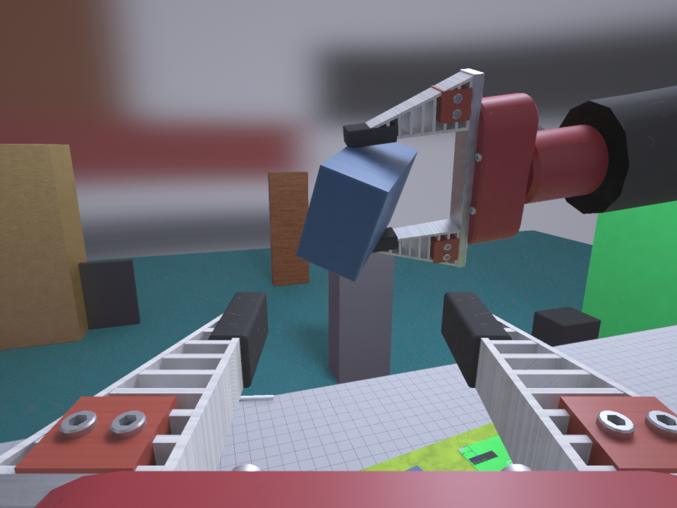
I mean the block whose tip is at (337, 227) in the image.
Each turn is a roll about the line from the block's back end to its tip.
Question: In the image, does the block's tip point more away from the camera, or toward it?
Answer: toward

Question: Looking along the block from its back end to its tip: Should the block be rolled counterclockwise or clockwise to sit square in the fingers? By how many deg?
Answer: 19 degrees clockwise
